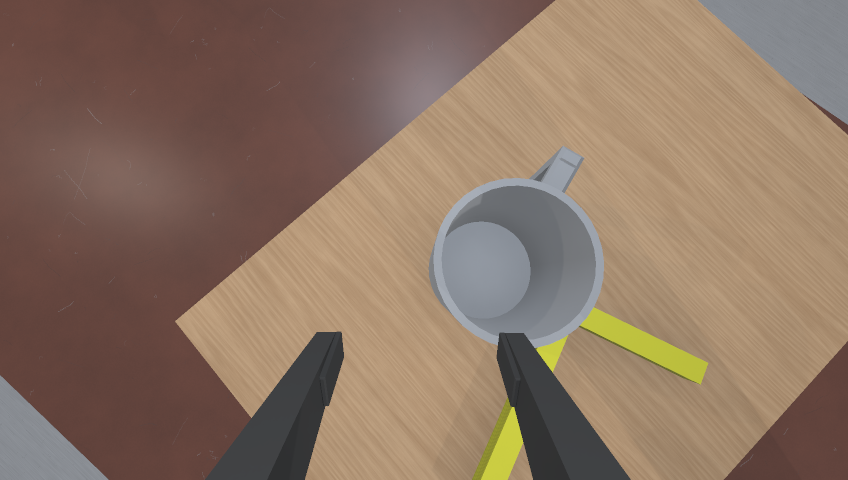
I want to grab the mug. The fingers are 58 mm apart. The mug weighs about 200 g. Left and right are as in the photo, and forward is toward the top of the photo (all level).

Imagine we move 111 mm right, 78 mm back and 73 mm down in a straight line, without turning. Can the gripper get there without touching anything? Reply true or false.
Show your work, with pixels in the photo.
Path of the gripper's tip: [420, 344] to [615, 462]
Height above the table: 101 mm to 28 mm
Nothing is in the way.
Answer: true
